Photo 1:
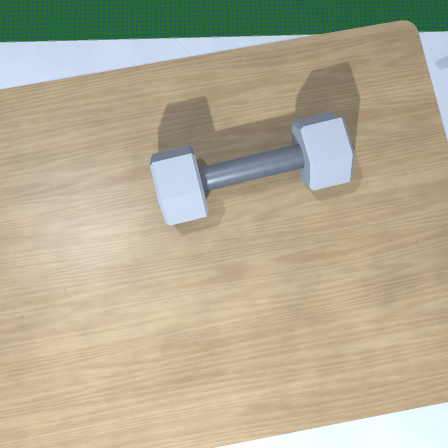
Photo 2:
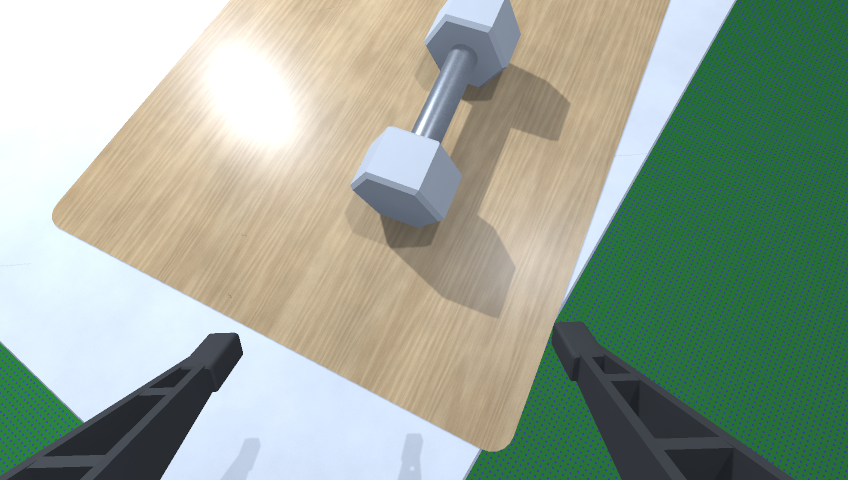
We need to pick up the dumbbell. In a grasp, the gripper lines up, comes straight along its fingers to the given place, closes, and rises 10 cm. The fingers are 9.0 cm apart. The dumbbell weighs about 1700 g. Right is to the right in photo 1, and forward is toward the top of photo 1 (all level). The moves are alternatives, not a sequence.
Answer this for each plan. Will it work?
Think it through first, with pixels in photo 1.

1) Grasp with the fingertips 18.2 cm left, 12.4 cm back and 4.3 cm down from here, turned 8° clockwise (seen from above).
Open fingertips: [204, 127] and [261, 223]
Their height above the table: 12.0 cm
Way in: clear.
Between the pads: nothing. They close 7.2 cm short of it.
Answer: No.

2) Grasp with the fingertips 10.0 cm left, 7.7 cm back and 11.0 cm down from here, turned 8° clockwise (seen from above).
Open fingertips: [293, 104] and [343, 185]
Their height above the table: 5.2 cm
Way in: clear.
The fingers overlap it by 1.6 cm from their tips.
They meet a corner or a slope.
That's too steep for friction to hold.
Answer: No.
